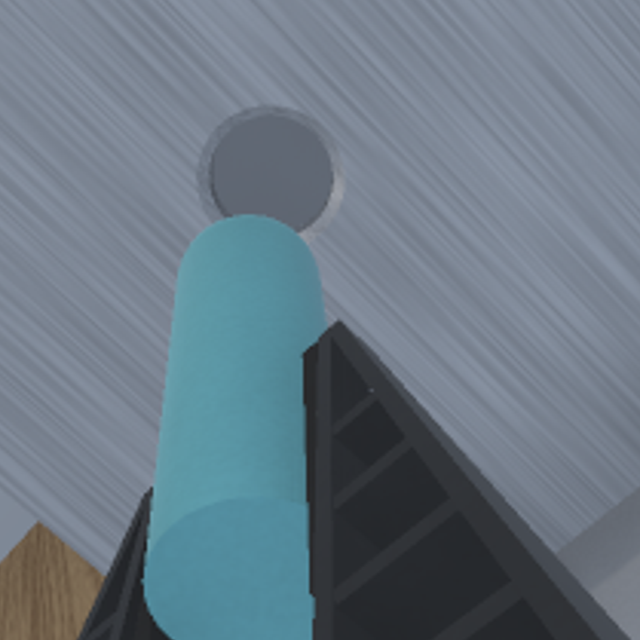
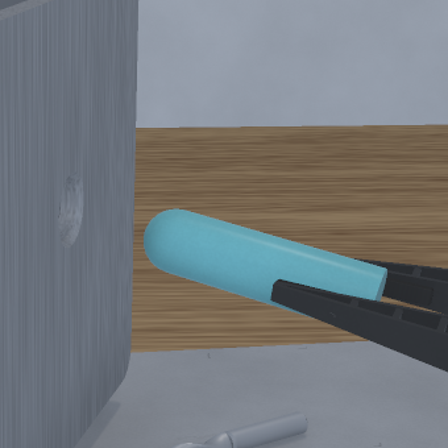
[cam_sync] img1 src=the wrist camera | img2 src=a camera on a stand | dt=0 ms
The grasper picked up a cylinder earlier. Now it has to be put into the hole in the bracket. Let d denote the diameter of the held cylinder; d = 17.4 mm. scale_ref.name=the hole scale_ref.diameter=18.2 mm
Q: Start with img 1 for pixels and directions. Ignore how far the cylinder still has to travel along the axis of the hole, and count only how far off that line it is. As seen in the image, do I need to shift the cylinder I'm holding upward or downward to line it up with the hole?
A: upward
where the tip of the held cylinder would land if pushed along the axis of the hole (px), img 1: (259, 216)
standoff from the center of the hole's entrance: 22.9 mm
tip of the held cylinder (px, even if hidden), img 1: (248, 257)
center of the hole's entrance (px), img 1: (270, 180)
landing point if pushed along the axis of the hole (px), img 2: (65, 223)
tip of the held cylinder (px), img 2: (146, 232)
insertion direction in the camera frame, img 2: [-0.92, -0.10, 0.37]
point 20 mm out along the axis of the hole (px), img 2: (140, 217)
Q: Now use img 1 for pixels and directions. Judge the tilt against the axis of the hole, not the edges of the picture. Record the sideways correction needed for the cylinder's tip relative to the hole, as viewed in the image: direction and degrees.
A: Right, 4.3°
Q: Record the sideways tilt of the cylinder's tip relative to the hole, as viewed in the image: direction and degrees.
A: Left, 4.3°
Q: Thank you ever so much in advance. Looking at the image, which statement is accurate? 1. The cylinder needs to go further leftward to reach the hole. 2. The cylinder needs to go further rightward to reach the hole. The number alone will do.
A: 2
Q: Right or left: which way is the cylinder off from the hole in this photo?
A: It's off to the left.
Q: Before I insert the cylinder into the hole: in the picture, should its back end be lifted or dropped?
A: Lifted
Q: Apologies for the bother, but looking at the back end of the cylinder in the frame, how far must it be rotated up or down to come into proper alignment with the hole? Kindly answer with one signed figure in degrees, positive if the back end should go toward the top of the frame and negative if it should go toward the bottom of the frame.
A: +9.3°
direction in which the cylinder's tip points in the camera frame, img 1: [-0.04, -0.50, 0.86]
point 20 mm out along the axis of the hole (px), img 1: (262, 211)
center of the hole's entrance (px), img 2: (71, 209)
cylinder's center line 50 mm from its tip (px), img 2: (329, 287)
